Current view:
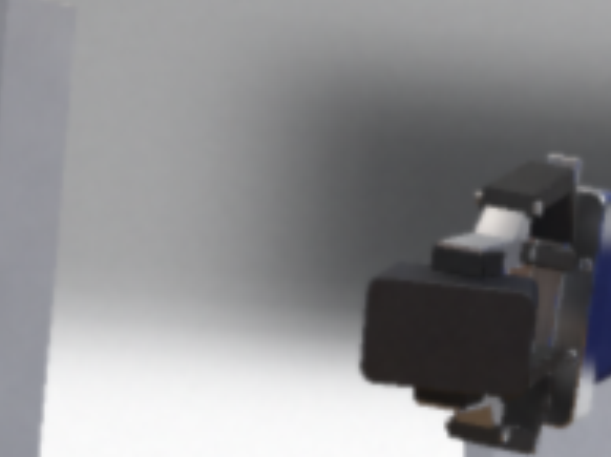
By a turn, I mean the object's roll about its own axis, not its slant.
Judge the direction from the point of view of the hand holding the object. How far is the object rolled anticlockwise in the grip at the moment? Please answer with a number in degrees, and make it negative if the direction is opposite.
-2
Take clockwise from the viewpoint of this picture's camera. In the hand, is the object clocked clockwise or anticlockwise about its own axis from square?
Anticlockwise
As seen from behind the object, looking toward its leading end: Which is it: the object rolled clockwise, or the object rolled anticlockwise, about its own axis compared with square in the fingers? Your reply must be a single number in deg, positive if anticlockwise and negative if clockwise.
-2
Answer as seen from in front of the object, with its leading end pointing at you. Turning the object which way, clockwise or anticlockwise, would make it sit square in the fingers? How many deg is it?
2 degrees clockwise
